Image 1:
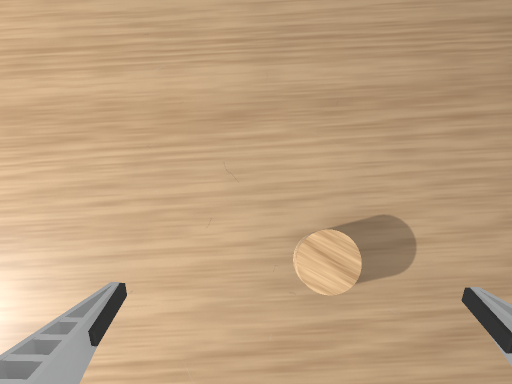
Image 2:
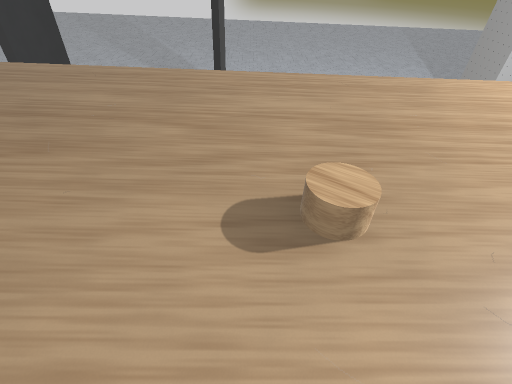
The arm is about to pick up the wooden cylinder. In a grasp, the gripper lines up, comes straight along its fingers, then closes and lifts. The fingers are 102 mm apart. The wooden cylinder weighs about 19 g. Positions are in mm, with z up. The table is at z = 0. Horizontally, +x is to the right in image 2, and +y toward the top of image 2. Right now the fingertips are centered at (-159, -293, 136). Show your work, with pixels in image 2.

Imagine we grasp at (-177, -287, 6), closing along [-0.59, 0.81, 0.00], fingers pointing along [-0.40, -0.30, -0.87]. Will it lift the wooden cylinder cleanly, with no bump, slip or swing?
Open fingertips: (302, 161) and (439, 254)
Their height above the table: 6 mm
Way in: clear.
The fingers overlap it by 10 mm from their tips.
They only catch its edge, so the first finger pushes it aside.
Answer: No
